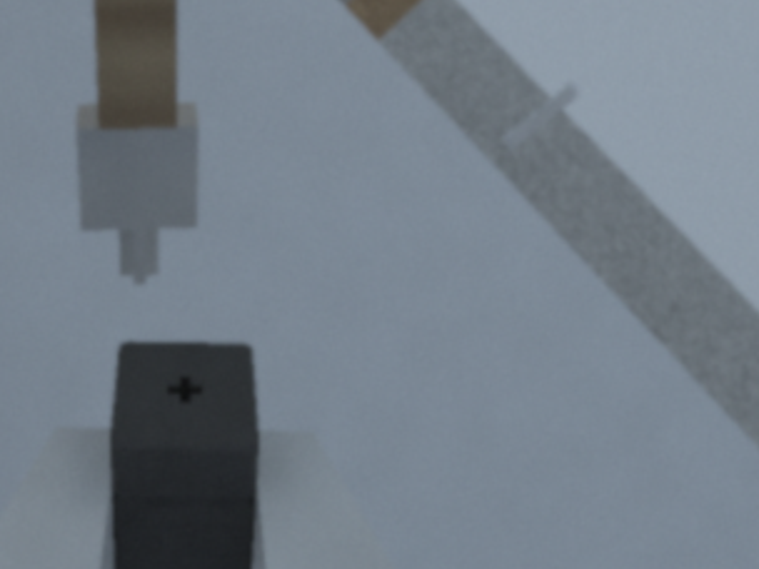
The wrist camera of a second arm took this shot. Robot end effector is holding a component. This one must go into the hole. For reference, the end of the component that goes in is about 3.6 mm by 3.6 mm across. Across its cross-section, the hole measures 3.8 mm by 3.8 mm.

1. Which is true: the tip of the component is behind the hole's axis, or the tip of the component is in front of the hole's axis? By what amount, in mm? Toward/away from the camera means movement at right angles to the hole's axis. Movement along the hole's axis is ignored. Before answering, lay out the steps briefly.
Tip at (139, 272), hole at (185, 389)
Gap along the axis ≈ 21.7 mm
Pushed straight in, it lands at (142, 441)
Its miss has a component of 51.2 px toward the viewer
Scale that way ≈ 7.33 px/mm
Offset = 51.2 / 7.33 = 7.0 mm
Answer: in front, 7.0 mm
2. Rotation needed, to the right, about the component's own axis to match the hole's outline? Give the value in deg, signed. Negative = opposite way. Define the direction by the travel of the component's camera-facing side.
-4
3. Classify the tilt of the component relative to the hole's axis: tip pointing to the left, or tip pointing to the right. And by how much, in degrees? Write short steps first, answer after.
Tip at (139, 272)
20 mm back along its center line: (136, 80)
If it were straight, that would be at (136, 80)
The difference has a component of 0.0 px to the left
At about 12.0 px/mm, that's 0.0 / 12.0 = 0.0 mm
Its tail end leans asin(0.0 / 20) = 0° that way
Answer: 0 degrees
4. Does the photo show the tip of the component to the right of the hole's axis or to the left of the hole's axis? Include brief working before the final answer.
Tip at (139, 272), hole at (185, 389)
Gap along the axis ≈ 21.7 mm
Pushed straight in, it lands at (142, 441)
Its miss has a component of 43.1 px to the left
Scale that way ≈ 9.48 px/mm
Offset = 43.1 / 9.48 = 4.5 mm
Answer: left
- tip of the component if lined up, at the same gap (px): (187, 226)
